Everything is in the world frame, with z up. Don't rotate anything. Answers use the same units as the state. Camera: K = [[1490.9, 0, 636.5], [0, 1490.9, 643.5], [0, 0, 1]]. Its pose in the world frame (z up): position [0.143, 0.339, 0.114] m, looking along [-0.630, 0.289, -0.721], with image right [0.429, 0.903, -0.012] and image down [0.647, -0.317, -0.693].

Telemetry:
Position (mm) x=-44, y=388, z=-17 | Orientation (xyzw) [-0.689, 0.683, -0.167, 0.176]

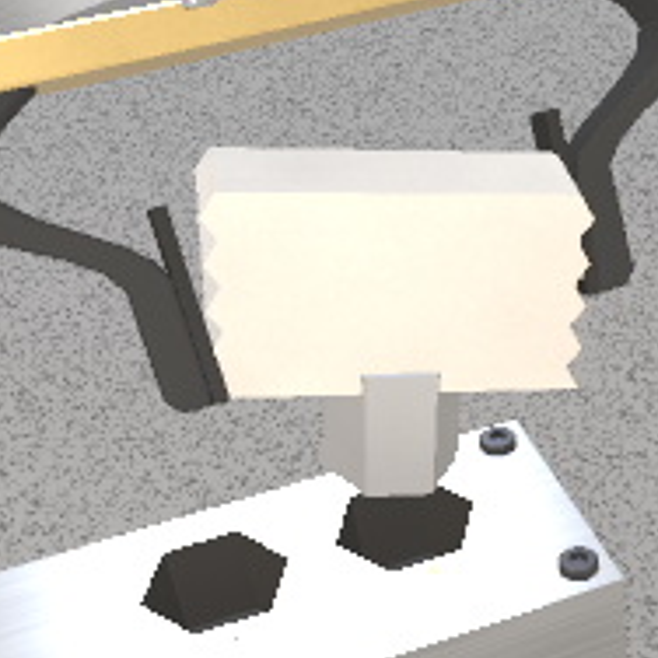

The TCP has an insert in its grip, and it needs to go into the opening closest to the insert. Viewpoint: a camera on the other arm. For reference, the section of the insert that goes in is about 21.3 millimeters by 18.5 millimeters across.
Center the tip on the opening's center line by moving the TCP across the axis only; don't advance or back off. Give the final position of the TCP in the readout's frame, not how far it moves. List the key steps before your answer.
Now at x=-44, y=388, z=-17
Move by x=2, y=0, z=0
x: -44 + 2 = -42
y: 388 + 0 = 388
z: -17 + 0 = -17
So: x=-42, y=388, z=-17
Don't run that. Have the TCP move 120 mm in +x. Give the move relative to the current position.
x=120, y=0, z=0
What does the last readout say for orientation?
[-0.689, 0.683, -0.167, 0.176]
